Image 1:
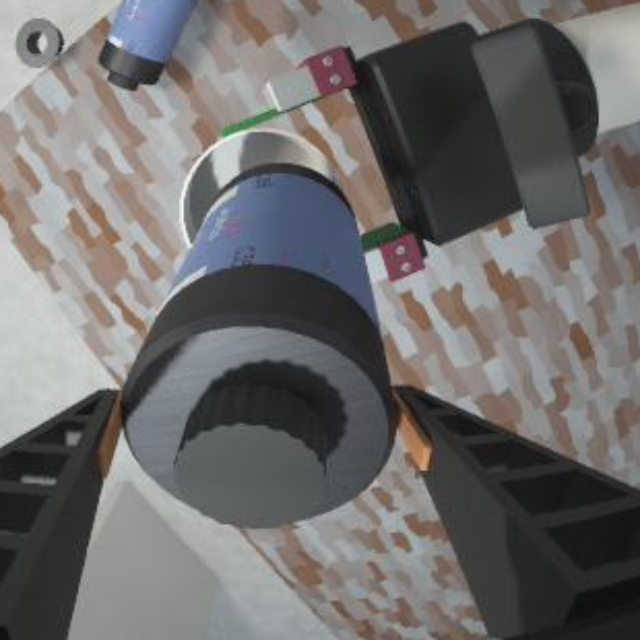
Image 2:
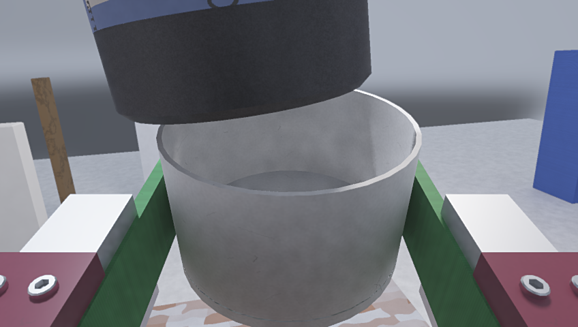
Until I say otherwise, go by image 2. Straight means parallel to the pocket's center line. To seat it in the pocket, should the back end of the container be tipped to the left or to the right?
right
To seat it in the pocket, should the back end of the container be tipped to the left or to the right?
right
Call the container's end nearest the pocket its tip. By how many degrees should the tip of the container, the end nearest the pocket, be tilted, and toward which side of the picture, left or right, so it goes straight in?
7° to the left
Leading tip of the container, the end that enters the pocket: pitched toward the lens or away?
Toward the lens
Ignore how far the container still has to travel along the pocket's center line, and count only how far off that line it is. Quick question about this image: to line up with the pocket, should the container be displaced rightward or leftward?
It should be displaced rightward.
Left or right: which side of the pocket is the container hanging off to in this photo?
left
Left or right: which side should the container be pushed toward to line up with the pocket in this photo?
right
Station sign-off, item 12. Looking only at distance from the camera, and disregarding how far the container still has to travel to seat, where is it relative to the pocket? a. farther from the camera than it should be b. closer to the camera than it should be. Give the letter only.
b
